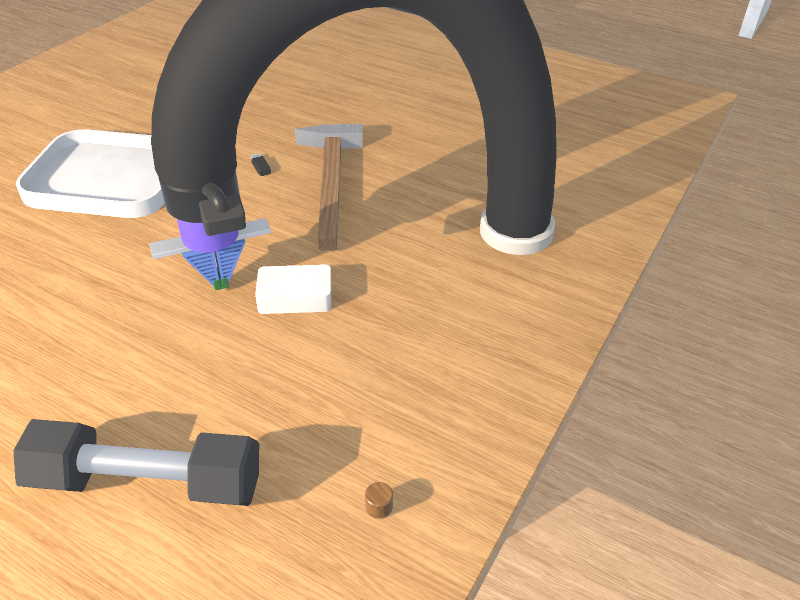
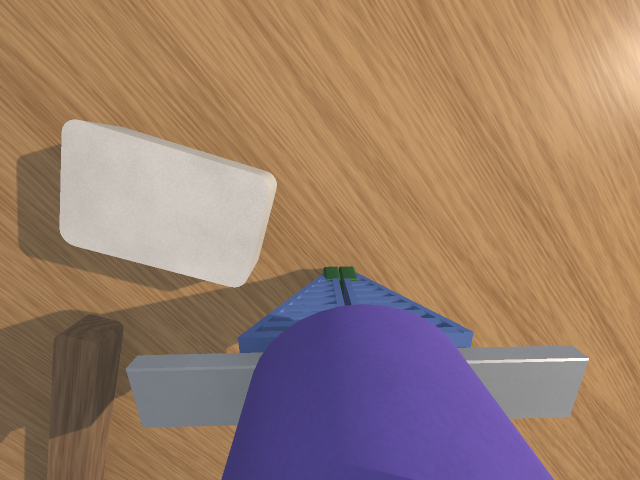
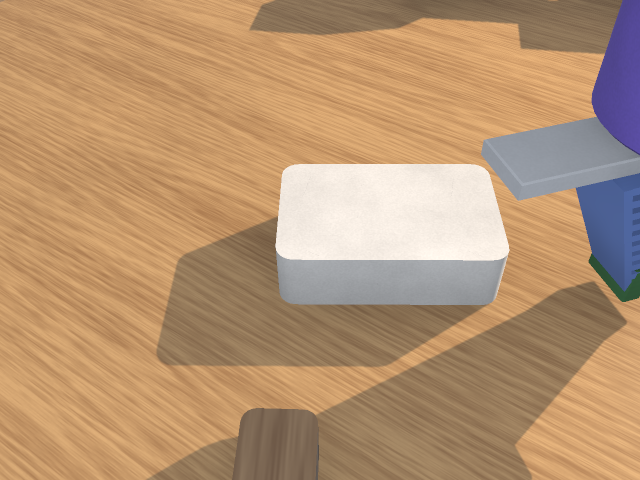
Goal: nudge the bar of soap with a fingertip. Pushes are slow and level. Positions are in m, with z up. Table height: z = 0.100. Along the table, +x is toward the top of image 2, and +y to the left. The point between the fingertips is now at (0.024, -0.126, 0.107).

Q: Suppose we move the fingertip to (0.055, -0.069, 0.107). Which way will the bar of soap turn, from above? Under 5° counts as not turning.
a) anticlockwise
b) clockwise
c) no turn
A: c
